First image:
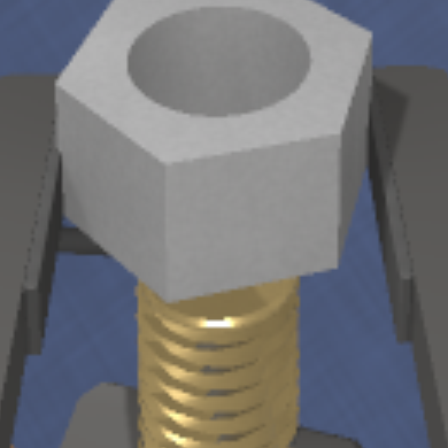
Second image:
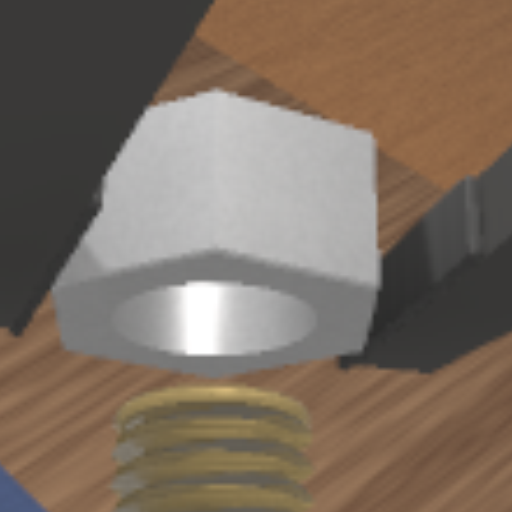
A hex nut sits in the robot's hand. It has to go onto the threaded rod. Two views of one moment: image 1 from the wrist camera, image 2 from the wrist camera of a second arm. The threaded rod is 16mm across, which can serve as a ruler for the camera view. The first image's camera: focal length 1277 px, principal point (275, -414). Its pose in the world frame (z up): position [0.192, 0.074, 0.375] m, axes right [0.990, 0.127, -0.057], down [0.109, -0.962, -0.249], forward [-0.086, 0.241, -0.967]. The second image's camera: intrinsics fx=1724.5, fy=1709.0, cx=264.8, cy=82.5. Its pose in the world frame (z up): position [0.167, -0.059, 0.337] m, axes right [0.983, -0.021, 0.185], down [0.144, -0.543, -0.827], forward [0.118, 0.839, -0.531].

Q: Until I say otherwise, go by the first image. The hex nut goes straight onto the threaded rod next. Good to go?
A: Yes. It's lined up and straight, so guide it straight on.
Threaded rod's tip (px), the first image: (218, 259)
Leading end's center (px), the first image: (219, 185)
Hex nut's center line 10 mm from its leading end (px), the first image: (219, 92)
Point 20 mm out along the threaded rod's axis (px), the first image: (217, 73)
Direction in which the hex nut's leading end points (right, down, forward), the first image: [-0.01, 0.97, 0.24]
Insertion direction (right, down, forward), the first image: [-0.01, 0.97, 0.24]
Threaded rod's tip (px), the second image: (212, 413)
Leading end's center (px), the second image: (214, 321)
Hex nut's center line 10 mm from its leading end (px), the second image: (215, 209)
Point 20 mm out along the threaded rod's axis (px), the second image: (214, 185)
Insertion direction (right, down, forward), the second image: [0.01, 0.88, -0.48]
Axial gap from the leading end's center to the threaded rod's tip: 7.9 mm
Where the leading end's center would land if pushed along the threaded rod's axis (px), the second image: (213, 414)
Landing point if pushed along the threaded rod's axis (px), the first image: (219, 256)
